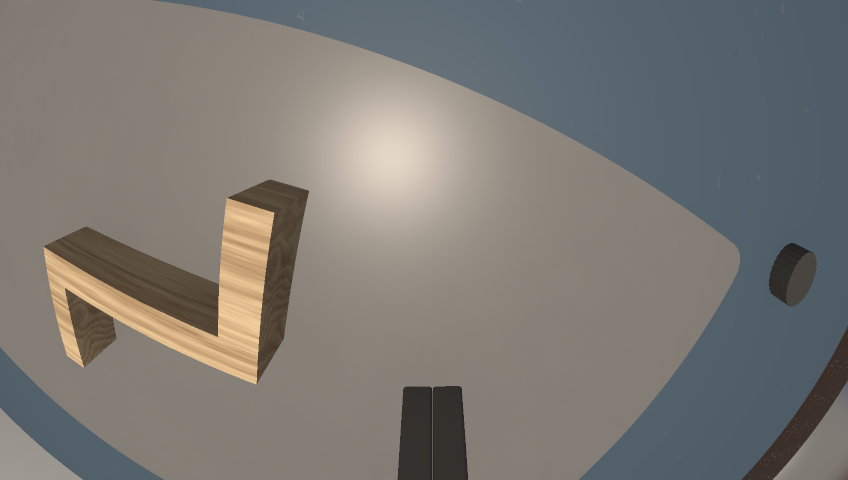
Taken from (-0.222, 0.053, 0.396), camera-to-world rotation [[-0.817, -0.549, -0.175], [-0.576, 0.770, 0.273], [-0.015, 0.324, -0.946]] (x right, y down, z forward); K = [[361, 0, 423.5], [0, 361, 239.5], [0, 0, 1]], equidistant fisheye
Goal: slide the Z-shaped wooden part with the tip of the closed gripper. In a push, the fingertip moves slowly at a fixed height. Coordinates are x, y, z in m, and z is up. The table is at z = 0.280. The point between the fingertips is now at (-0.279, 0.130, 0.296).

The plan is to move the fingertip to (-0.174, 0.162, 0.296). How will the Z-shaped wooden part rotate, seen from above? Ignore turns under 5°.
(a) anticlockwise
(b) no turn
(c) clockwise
b

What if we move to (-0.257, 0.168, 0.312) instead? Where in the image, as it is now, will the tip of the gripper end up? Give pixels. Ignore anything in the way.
(328, 452)
